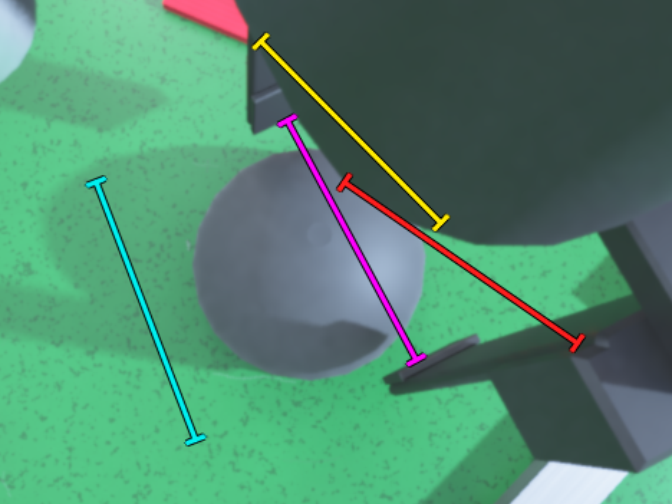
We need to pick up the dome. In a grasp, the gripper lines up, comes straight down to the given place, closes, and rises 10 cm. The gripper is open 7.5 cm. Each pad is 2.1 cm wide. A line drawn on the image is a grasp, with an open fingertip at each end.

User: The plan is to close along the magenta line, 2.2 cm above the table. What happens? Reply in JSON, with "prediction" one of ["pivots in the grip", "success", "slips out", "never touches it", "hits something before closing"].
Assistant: {"prediction": "slips out"}
